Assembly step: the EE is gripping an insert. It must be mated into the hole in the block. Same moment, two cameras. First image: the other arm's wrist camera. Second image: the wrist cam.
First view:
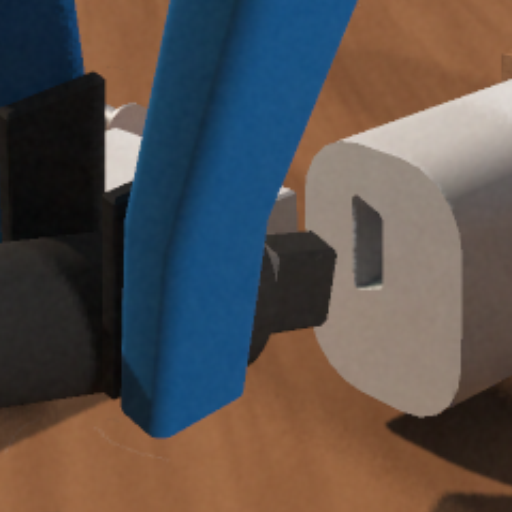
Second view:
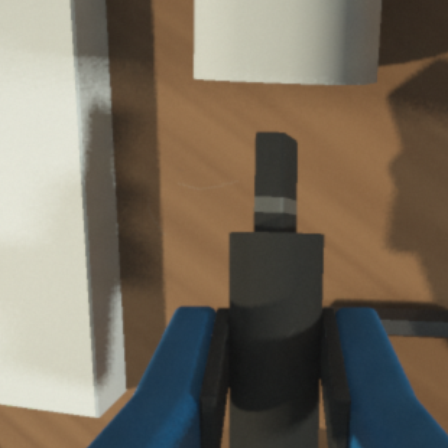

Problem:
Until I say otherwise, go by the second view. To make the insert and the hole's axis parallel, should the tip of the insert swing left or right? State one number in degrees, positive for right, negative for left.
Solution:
+0.9

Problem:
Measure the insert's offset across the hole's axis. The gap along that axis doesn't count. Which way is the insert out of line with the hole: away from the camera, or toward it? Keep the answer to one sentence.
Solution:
It is out of line away from the camera.

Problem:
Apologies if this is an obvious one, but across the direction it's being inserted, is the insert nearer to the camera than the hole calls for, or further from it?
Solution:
further

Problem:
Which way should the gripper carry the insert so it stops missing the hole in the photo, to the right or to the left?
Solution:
It should carry it to the left.

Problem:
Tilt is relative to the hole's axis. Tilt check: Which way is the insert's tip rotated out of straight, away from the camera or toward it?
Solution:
The tip is rotated 16.0° away from the camera.

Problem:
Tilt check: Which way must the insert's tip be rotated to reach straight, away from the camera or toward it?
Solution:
The tip must be rotated 16.0° toward the camera.

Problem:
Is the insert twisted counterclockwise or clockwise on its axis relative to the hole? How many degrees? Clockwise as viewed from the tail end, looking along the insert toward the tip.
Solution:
counterclockwise, 1.0°

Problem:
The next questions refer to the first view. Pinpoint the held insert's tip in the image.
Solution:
(318, 283)

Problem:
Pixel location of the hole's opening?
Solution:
(367, 247)

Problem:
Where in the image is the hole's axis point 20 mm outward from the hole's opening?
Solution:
(253, 294)

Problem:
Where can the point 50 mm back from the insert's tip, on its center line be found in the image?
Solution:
(10, 324)

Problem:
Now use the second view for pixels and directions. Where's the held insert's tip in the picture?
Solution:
(278, 137)

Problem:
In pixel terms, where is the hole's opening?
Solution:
(272, 80)

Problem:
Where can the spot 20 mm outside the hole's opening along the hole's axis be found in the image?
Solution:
(268, 192)

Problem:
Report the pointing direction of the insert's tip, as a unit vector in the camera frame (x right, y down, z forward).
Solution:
[0.02, -0.99, 0.11]

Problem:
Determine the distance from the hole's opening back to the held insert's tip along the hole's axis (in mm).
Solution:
10.1 mm

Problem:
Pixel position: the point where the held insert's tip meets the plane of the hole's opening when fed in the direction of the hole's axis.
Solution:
(280, 80)

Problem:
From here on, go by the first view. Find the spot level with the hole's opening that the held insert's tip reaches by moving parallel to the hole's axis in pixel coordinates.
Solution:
(374, 259)

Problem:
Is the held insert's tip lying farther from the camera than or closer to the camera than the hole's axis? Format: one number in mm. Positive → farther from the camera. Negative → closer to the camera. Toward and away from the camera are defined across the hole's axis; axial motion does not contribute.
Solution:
-0.2
